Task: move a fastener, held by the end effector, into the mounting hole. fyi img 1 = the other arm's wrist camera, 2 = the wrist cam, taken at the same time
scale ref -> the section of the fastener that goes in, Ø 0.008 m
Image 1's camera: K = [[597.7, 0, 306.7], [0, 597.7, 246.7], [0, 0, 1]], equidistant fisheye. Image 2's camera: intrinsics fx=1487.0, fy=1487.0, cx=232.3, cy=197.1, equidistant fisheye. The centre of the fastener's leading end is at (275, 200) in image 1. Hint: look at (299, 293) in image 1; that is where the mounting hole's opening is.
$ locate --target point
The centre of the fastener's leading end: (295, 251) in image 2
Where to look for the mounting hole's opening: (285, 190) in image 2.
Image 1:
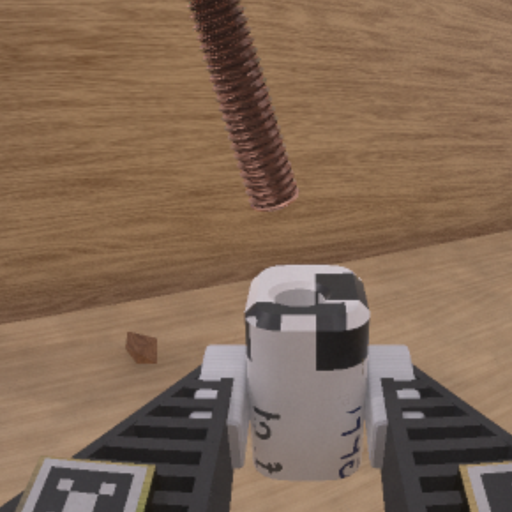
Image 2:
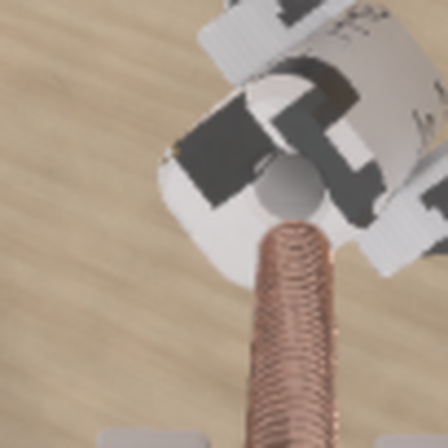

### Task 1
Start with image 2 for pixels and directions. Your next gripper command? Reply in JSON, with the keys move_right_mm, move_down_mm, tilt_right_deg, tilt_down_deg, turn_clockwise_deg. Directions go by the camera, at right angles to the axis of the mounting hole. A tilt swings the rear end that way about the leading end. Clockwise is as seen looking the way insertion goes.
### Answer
{"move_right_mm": -7.5, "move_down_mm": 1.9, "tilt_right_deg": -18, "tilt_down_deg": -3, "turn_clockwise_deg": 0}
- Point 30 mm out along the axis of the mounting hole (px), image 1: (298, 120)
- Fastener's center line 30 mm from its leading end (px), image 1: (216, 11)
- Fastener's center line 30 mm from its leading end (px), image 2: (291, 419)
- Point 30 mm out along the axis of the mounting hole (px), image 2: (185, 303)
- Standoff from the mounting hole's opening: 18.6 mm
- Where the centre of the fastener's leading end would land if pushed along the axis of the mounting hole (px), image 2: (348, 184)
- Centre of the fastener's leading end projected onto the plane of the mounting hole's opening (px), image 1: (277, 310)
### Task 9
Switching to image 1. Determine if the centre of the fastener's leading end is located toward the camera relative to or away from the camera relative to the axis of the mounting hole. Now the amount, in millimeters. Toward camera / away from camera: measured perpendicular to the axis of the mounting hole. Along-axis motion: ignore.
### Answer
Toward, 6.8 mm
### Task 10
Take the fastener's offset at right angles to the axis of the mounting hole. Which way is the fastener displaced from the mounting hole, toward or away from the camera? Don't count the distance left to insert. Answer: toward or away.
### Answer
toward
